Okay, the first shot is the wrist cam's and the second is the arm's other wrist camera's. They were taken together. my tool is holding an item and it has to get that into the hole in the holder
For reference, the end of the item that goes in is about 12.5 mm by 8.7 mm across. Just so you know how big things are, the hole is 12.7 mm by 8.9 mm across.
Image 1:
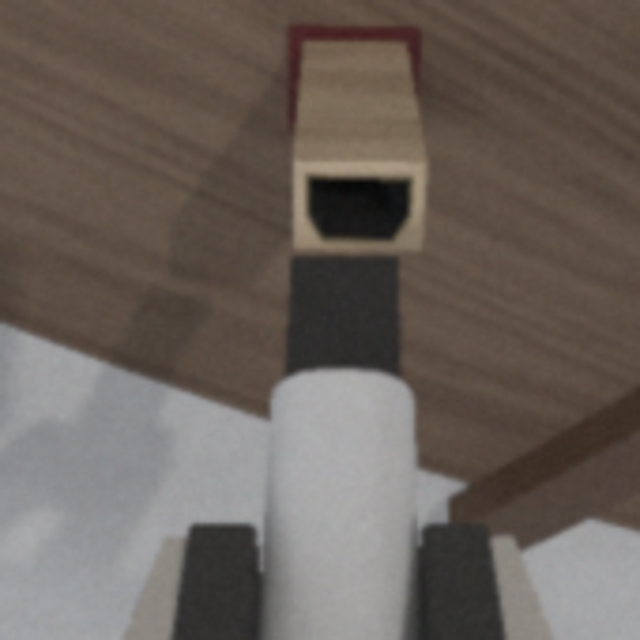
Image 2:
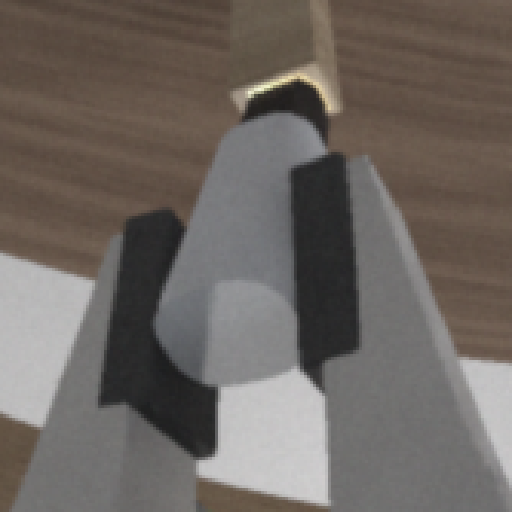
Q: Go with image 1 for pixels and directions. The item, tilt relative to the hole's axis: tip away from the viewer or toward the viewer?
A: Toward
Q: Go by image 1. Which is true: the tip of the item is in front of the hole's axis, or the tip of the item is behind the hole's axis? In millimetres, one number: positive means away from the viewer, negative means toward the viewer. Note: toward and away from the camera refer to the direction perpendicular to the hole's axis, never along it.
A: +4.9
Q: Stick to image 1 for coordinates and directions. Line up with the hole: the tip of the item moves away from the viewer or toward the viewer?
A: Toward
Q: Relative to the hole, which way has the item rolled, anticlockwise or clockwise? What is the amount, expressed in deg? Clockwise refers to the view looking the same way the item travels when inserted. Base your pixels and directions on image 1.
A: Anticlockwise, 1 degree
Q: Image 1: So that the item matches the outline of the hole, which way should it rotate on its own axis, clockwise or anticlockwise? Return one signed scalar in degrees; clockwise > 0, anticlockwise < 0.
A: +1
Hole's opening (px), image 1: (358, 209)
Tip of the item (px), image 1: (344, 278)
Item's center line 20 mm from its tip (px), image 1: (342, 419)
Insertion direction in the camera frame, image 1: [0.00, -0.43, 0.90]
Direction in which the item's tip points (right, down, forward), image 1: [0.02, -0.68, 0.73]
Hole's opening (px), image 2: (285, 102)
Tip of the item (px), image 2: (284, 109)
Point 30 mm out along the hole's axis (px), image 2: (291, 228)
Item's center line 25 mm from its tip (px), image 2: (267, 181)
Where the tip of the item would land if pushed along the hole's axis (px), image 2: (283, 79)
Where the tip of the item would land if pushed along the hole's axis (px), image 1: (344, 243)
